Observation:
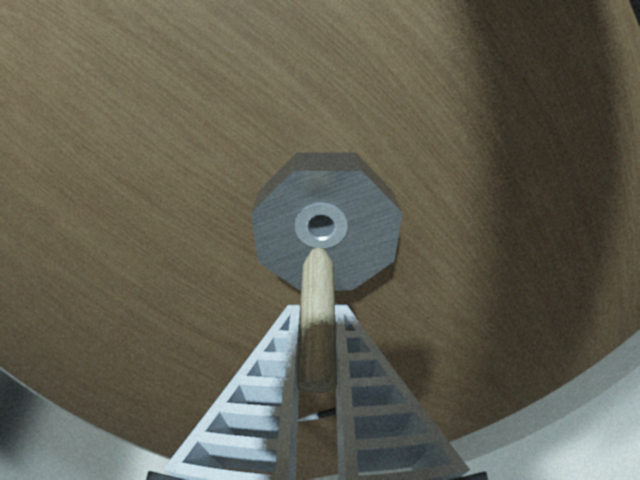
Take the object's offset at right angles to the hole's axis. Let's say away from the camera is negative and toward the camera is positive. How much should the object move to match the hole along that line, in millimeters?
-5.3 mm
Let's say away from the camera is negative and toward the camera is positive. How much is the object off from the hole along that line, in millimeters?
+5.3 mm
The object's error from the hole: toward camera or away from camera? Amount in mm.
Toward camera, 5.3 mm.
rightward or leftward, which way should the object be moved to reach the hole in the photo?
rightward
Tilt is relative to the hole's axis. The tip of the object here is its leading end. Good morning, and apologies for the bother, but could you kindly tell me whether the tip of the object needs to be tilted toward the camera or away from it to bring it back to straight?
Away
